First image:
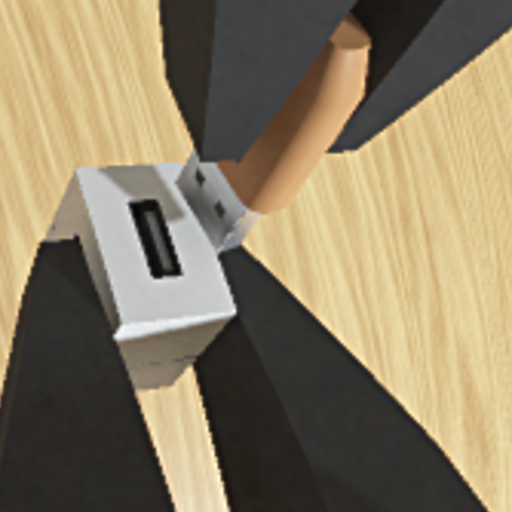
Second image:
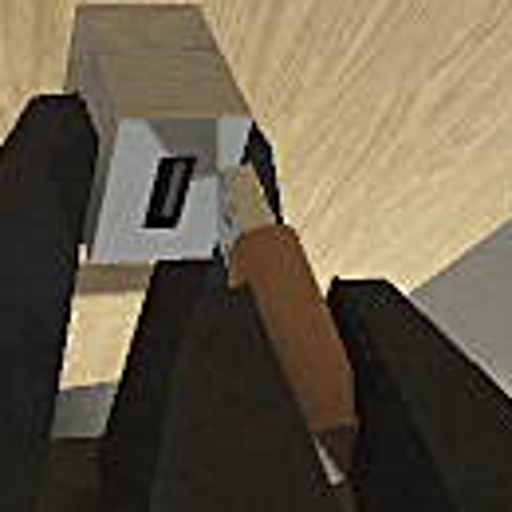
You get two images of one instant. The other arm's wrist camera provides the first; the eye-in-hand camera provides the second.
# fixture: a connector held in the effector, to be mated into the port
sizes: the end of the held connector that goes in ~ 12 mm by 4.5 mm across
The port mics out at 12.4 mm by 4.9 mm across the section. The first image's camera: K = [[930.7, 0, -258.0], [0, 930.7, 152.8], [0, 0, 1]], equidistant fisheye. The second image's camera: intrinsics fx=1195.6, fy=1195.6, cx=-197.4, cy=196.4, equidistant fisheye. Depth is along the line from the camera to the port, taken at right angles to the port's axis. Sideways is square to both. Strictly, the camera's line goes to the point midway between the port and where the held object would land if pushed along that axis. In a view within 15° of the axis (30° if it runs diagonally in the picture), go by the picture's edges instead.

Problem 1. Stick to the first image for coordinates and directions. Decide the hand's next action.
Twist the connector 12° clockwise, as seen from its rear end. Shift the connector 4.3 mm to the left and 6.2 mm toward the viewer. Then slide it straight in.

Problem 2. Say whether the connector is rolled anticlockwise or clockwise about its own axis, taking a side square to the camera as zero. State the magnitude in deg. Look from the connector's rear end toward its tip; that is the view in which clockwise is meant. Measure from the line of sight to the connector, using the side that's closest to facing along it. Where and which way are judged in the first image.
31° clockwise

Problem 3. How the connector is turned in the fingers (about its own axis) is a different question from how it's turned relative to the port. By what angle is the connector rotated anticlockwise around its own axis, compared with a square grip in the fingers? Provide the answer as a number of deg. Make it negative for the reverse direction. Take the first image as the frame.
+12

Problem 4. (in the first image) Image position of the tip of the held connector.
(207, 213)

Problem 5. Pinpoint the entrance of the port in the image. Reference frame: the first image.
(155, 237)

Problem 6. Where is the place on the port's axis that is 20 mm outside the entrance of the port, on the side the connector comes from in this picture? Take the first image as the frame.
(210, 143)

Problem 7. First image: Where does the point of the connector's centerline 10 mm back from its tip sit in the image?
(234, 169)

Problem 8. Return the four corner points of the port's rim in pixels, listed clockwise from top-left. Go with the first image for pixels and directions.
(126, 201), (157, 199), (184, 275), (152, 279)

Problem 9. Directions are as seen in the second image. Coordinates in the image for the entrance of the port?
(169, 193)

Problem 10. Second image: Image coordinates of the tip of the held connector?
(233, 199)

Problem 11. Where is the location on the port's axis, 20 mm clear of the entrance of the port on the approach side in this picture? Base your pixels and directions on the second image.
(213, 315)

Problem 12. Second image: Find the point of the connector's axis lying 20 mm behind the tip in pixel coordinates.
(279, 324)

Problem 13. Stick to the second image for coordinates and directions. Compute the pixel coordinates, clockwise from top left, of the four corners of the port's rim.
(159, 157), (197, 155), (177, 227), (141, 229)

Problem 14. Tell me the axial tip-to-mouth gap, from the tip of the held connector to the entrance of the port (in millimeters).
2.9

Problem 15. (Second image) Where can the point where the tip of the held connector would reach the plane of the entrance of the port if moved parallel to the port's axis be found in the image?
(226, 183)

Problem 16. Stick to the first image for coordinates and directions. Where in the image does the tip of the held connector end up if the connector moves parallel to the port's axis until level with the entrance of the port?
(199, 225)

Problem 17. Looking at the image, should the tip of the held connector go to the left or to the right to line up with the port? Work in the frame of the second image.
Left
